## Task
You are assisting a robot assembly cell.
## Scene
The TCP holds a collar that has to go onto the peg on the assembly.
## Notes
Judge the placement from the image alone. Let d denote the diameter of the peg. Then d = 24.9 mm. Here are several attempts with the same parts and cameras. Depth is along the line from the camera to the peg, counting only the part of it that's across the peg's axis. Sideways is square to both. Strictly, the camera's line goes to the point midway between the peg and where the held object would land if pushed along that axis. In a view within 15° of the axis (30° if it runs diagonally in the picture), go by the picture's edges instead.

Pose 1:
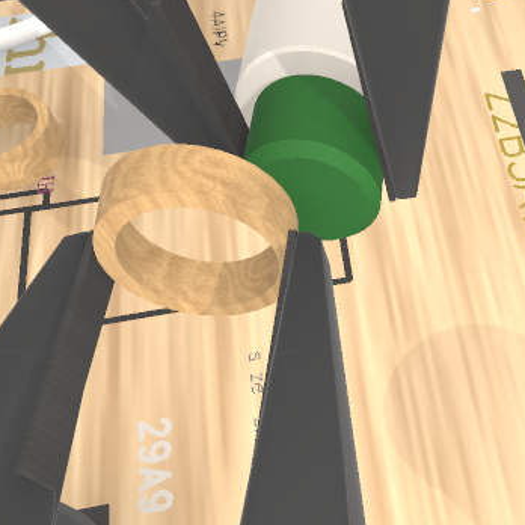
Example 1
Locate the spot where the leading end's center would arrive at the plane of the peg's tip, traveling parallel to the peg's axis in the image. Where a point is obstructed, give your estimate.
[206, 206]

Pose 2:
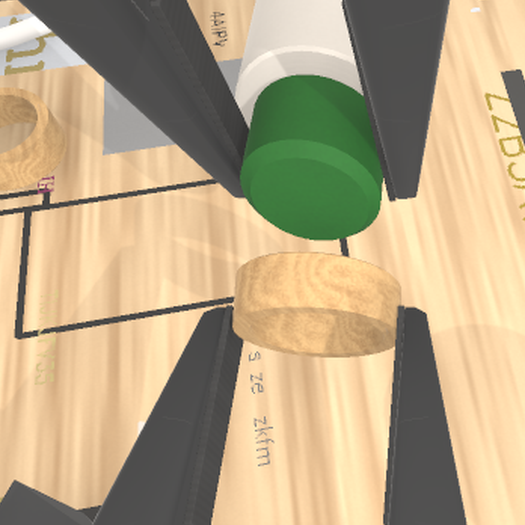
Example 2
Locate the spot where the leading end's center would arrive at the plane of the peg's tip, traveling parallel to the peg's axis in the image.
[323, 269]

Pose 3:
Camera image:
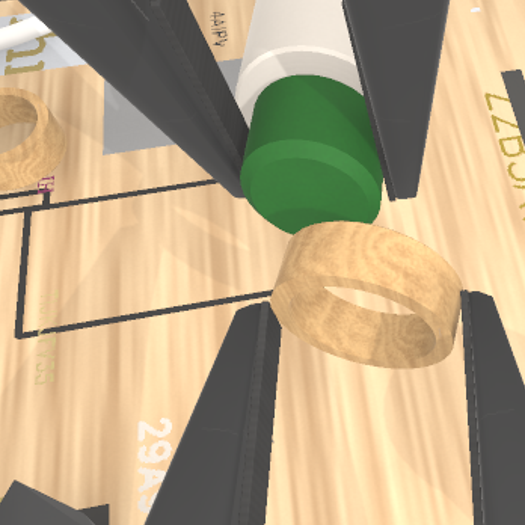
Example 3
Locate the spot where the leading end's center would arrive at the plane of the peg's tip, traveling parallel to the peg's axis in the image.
[380, 228]

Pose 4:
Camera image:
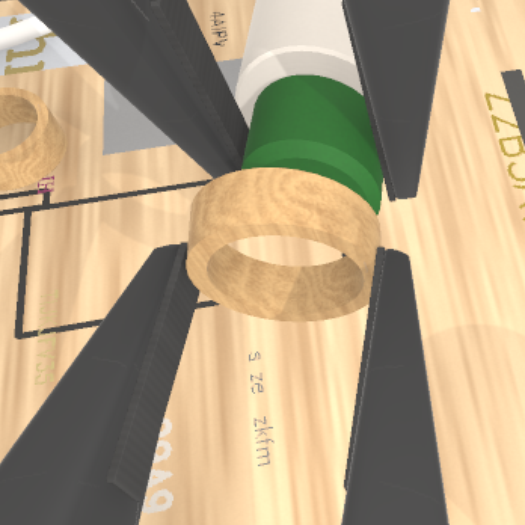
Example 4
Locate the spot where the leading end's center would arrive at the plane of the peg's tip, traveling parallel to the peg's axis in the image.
[292, 208]

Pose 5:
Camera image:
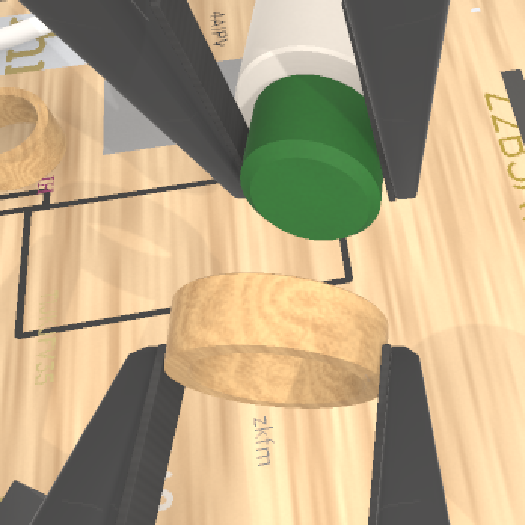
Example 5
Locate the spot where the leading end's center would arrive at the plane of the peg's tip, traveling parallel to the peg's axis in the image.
[304, 187]

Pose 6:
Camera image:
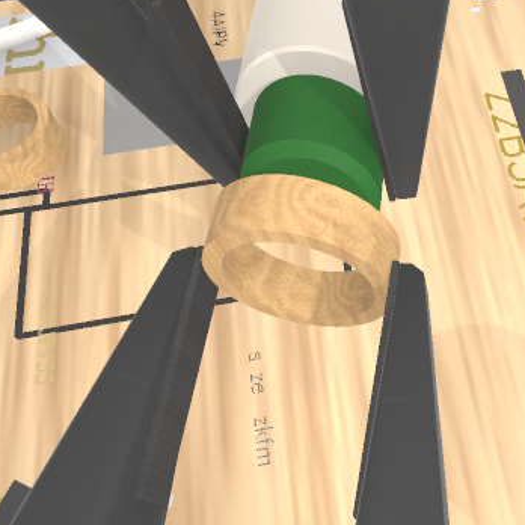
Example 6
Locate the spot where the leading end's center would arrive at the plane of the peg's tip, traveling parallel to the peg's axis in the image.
[313, 210]

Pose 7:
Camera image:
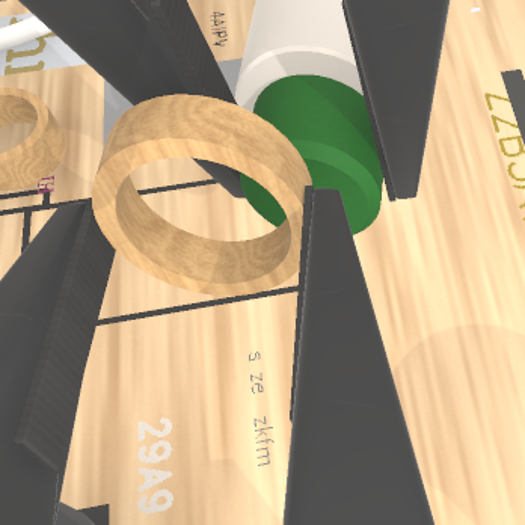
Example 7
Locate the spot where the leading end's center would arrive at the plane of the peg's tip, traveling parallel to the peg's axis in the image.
[216, 172]

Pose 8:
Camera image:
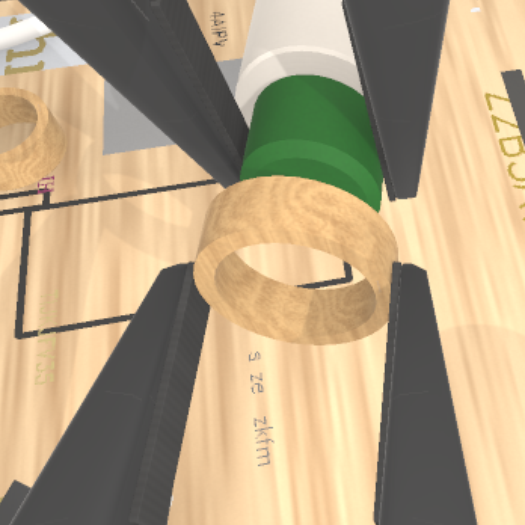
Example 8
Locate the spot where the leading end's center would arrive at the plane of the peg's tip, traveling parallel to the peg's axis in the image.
[310, 202]
